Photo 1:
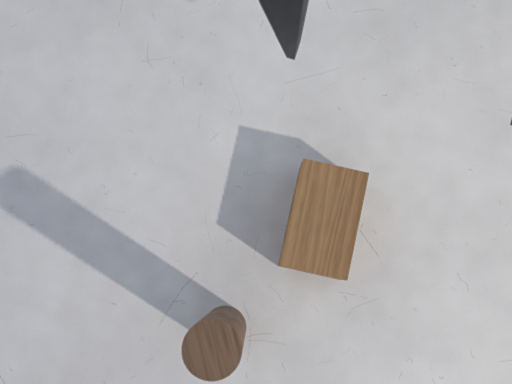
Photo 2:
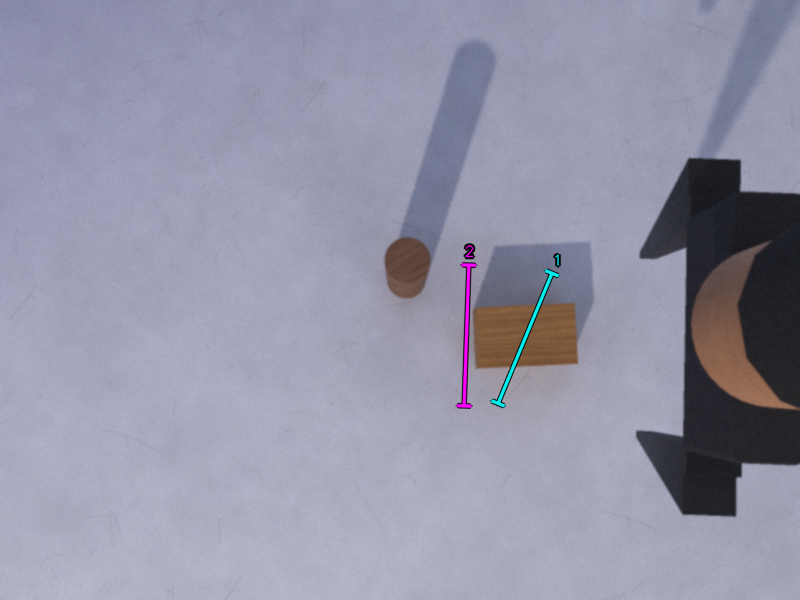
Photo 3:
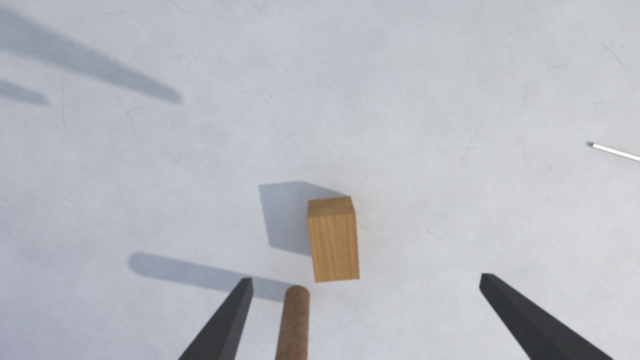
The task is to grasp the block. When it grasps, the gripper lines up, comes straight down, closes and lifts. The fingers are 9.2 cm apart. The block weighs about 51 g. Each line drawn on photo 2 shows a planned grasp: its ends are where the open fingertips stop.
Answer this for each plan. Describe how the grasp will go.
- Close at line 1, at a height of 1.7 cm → It's held firmly, and lifts cleanly.
